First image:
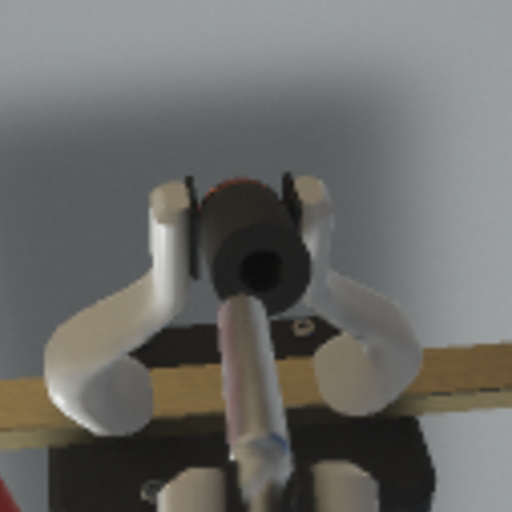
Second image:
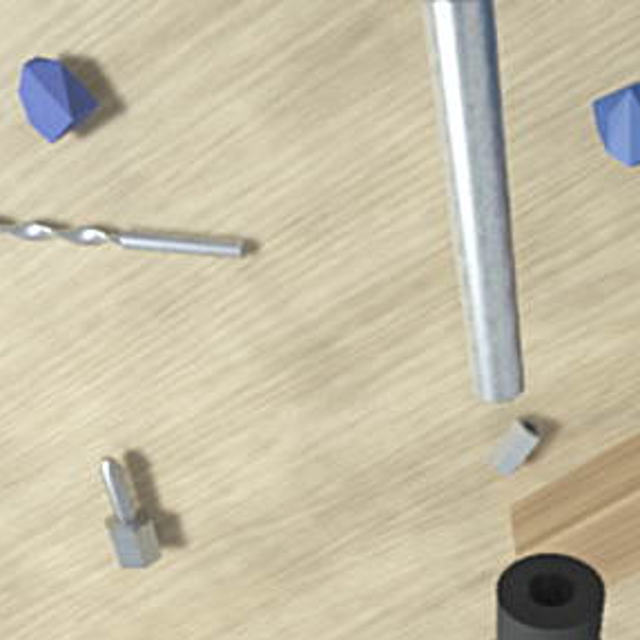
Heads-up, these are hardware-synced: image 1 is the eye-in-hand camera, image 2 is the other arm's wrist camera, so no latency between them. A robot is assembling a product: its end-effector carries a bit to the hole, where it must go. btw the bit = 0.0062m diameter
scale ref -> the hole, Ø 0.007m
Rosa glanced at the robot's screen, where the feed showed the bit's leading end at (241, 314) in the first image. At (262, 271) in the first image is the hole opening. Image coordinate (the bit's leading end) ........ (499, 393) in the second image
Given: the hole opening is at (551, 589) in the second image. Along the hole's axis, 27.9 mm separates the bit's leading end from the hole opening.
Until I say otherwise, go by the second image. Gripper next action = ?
Swing the bit's tail end 5° to the right, pivoting on its leading end. Move the bit 7.1 mm to the right and 4.5 mm nearer to the camera. Then push it straight in.
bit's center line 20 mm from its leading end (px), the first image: (251, 384)
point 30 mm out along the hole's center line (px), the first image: (297, 351)
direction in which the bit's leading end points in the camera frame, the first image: [-0.10, -0.38, 0.92]
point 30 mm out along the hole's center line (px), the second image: (560, 397)
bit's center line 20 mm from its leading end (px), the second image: (480, 212)
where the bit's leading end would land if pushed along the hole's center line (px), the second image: (502, 566)
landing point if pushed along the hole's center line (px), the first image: (216, 243)
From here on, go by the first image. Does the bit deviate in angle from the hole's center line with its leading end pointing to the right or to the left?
right
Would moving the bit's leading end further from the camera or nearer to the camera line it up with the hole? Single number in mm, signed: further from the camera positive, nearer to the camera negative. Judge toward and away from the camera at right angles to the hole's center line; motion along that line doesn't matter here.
6.8
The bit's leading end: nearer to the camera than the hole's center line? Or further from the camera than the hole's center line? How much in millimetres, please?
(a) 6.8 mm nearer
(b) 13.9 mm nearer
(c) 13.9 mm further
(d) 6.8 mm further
a
